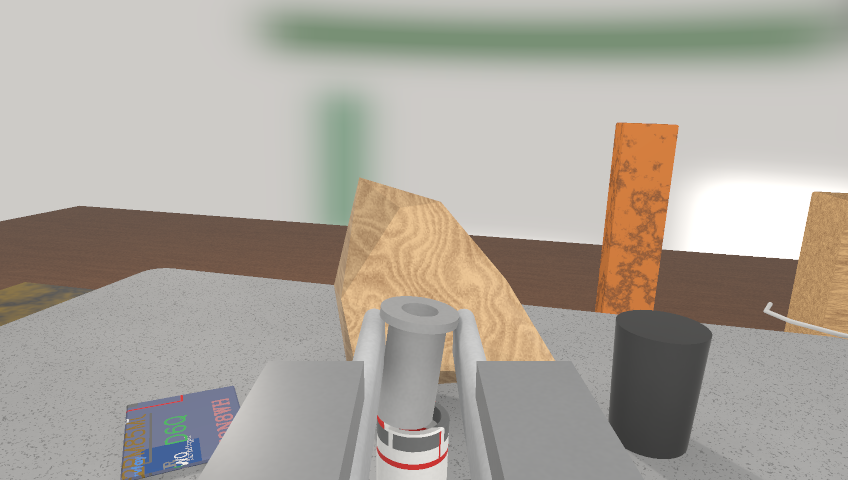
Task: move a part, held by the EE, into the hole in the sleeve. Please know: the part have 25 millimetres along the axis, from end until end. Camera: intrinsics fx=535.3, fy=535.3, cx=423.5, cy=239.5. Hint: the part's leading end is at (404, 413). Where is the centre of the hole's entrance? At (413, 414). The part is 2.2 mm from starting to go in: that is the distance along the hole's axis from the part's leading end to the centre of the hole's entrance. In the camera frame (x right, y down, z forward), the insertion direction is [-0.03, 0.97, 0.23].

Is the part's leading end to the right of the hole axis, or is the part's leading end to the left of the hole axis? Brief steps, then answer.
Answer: Lower end at (404, 413), hole at (413, 414)
Gap along the axis ≈ 2.2 mm
Pushed straight in, it lands at (404, 422)
Its miss has a component of 8.6 px to the left
Scale that way ≈ 4.32 px/mm
Offset = 8.6 / 4.32 = 2.0 mm
Answer: left
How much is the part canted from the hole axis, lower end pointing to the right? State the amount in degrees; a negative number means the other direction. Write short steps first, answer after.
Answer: Lower end at (404, 413)
20 mm back along its center line: (416, 331)
If it were straight, that would be at (406, 331)
The difference has a component of 10.0 px to the right
At about 4.56 px/mm, that's 10.0 / 4.56 = 2.2 mm
Its tail end leans asin(2.2 / 20) = 6° that way, so its lower end points to the left
Answer: -6
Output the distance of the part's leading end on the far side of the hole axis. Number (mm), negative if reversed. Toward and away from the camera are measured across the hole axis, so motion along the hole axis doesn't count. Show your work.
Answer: Lower end at (404, 413), hole at (413, 414)
Gap along the axis ≈ 2.2 mm
Pushed straight in, it lands at (404, 422)
Its miss has a component of 7.5 px nearer to the camera
Scale that way ≈ 2.4 px/mm
Offset = 7.5 / 2.4 = 3.1 mm
Answer: -3.1
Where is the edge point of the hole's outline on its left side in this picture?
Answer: (385, 414)
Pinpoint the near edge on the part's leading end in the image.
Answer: (404, 429)
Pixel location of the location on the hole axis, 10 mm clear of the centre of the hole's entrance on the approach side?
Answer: (414, 375)
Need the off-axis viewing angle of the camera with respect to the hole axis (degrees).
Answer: 59
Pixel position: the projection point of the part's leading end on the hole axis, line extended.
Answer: (413, 406)
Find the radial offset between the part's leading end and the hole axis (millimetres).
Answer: 3.7
